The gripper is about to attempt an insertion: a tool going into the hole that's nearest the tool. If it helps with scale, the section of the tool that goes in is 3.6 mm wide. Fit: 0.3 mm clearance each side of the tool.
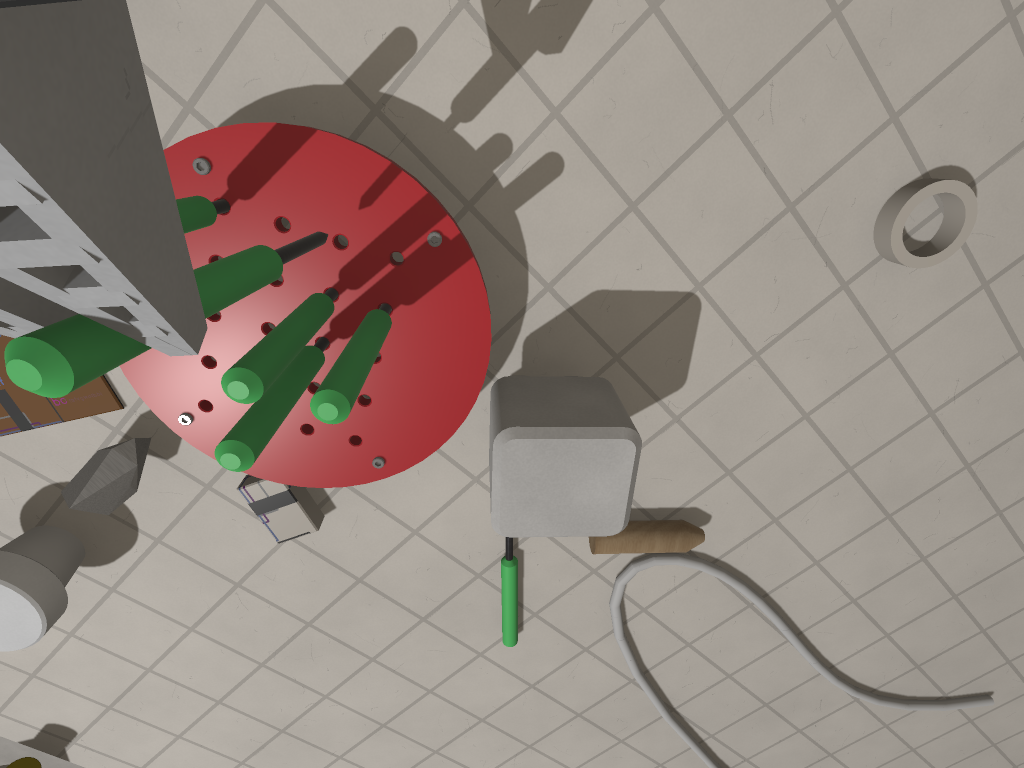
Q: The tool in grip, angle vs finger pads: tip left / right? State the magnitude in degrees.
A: 0°
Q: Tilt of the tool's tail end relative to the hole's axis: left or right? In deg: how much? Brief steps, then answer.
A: Tip at [327, 234]
50 mm back along its center line: [228, 280]
If it were straight, that would be at [256, 277]
The difference has a component of 29.9 px left
At about 5.38 px/mm, that's 29.9 / 5.38 = 5.6 mm
Its tail end leans asin(5.6 / 50) = 6° that way, so its tip points right
Answer: 6° left
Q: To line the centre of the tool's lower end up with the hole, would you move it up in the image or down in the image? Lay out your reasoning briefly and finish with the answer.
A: Tip at [327, 234], hole at [340, 242]
Gap along the axis ≈ 11.9 mm
Pushed straight in, it lands at [338, 228]
Its miss has a component of 14.0 px up in the image
Scale that way ≈ 3.44 px/mm
Offset = 14.0 / 3.44 = 4.1 mm
Answer: Down
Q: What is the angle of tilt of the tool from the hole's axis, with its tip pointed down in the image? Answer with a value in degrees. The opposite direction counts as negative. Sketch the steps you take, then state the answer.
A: Tip at [327, 234]
50 mm back along its center line: [228, 280]
If it were straight, that would be at [256, 277]
The difference has a component of 3.4 px down in the image
At about 5.33 px/mm, that's 3.4 / 5.33 = 0.6 mm
Its tail end leans asin(0.6 / 50) = 1° that way, so its tip points up in the image
Answer: -1
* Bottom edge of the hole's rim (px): [341, 249]
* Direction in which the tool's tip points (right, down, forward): [0.05, -0.44, 0.90]
